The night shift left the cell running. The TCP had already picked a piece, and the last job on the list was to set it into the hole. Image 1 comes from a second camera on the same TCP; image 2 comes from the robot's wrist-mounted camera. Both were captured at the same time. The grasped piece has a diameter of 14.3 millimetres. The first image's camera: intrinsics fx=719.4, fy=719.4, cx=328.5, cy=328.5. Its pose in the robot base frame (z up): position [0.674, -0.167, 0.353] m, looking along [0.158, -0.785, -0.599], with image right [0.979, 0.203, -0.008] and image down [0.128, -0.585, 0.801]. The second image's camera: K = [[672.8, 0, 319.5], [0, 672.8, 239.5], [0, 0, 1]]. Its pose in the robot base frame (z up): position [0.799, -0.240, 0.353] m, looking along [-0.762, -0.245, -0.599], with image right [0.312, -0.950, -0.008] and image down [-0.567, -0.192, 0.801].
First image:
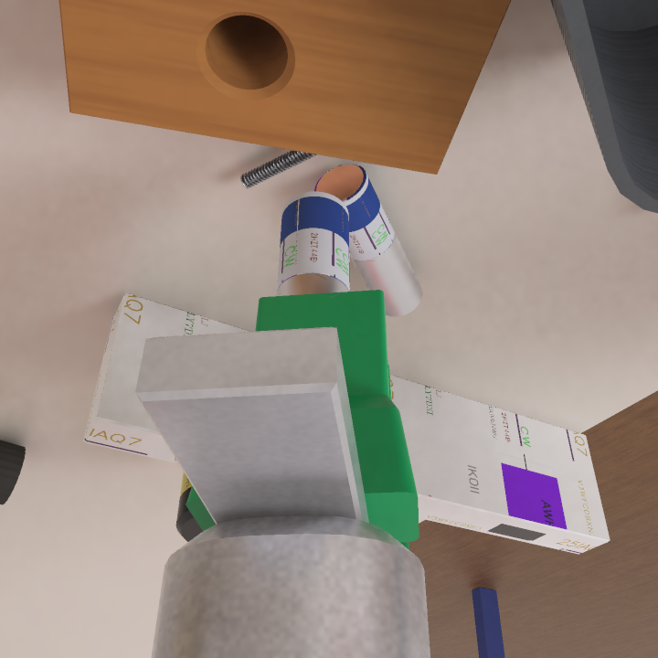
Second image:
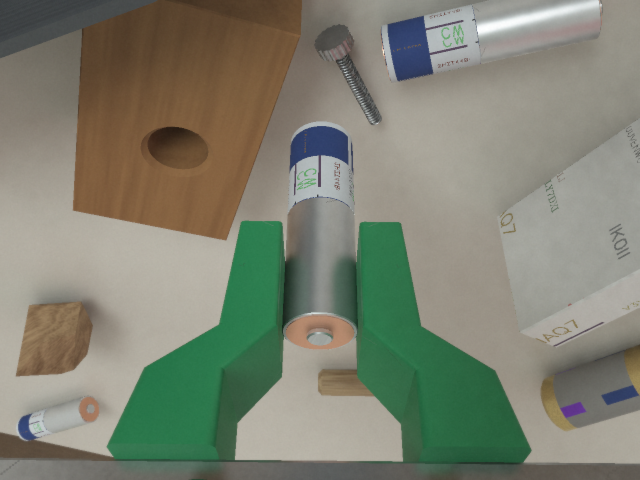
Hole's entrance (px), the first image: (246, 58)
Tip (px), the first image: (315, 215)
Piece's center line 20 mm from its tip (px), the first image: (313, 286)
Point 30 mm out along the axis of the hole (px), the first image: (231, 170)
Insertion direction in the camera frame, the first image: [0.01, -0.80, 0.60]
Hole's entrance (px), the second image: (177, 152)
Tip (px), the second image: (321, 142)
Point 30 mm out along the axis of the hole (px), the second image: (158, 252)
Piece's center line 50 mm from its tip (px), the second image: (319, 333)
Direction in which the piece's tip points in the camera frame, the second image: [0.01, -0.80, 0.60]
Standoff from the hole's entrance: 4.4 mm
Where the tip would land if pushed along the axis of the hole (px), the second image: (321, 129)
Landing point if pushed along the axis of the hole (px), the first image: (315, 201)

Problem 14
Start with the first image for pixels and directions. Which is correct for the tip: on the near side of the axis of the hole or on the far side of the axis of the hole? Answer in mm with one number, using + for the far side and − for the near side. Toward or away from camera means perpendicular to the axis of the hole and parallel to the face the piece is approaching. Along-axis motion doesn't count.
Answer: 32.9

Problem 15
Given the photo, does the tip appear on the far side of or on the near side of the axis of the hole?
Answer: Far side

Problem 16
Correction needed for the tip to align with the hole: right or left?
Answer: Left

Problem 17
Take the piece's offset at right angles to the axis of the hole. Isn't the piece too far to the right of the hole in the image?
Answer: Yes

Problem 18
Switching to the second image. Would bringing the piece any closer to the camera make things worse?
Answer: Yes
